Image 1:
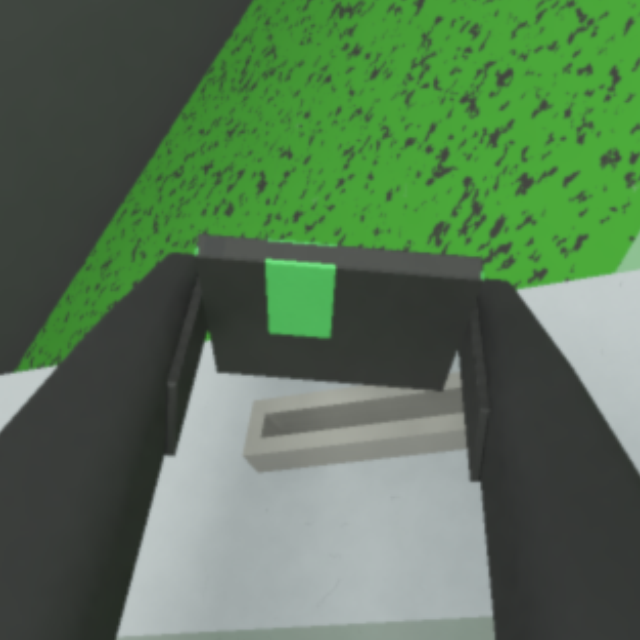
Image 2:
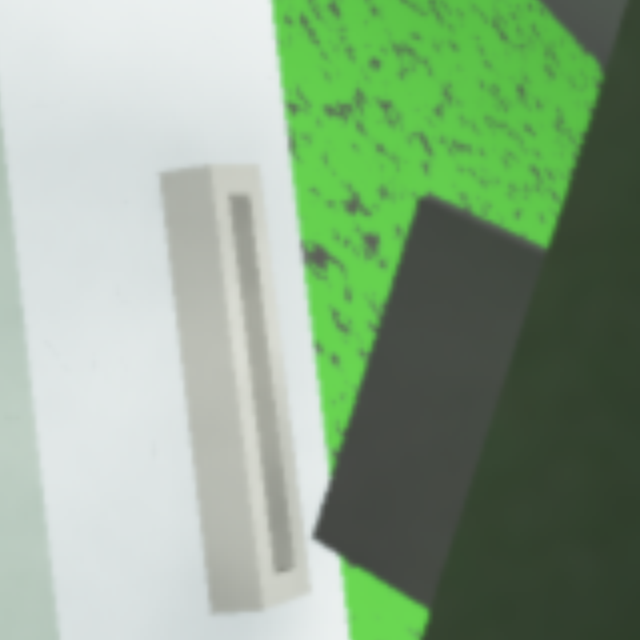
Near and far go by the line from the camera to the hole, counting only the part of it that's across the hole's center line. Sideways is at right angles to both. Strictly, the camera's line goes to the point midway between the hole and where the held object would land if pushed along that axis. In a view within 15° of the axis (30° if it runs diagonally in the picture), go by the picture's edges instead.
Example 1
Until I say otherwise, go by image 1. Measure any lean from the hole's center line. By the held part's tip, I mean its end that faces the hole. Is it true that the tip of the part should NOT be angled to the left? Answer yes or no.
yes
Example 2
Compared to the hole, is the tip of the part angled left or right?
Left.
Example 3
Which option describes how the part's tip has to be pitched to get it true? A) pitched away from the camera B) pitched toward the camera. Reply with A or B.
B
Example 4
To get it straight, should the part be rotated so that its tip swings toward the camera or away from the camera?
Toward the camera
